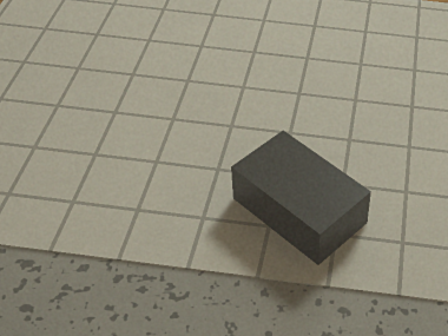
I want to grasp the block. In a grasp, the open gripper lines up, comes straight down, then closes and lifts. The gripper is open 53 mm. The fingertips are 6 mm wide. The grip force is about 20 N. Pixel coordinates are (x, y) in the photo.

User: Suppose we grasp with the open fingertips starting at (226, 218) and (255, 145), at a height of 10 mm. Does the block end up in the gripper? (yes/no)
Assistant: no
